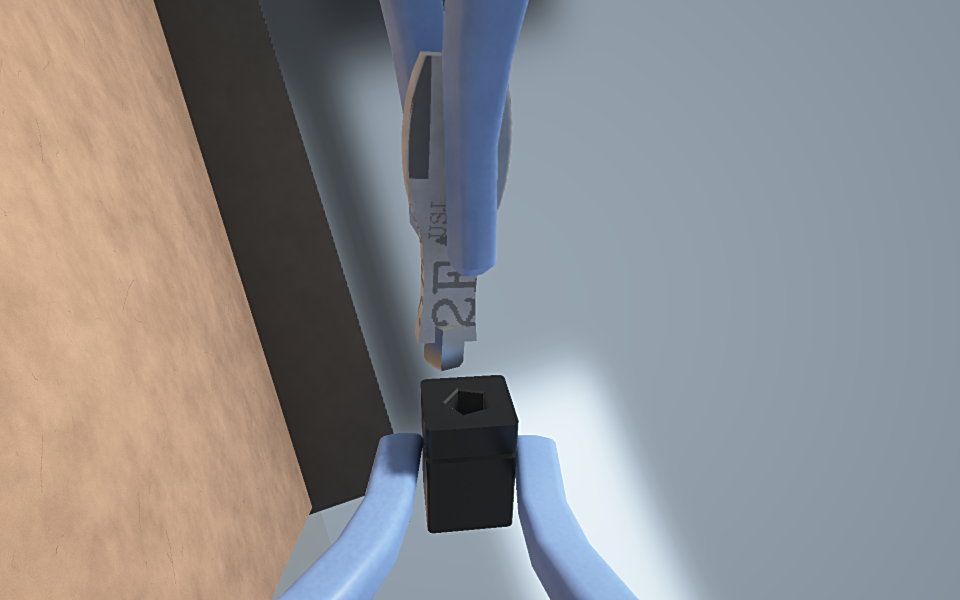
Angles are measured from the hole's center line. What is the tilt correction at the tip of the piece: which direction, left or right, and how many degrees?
Right, 3°
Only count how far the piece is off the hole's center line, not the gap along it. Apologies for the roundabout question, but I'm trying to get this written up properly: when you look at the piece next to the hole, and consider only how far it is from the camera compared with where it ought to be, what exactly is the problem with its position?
It's too close to the camera
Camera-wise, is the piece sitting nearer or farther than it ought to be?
nearer
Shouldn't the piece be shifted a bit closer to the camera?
No
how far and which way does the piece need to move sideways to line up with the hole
4.1 mm right
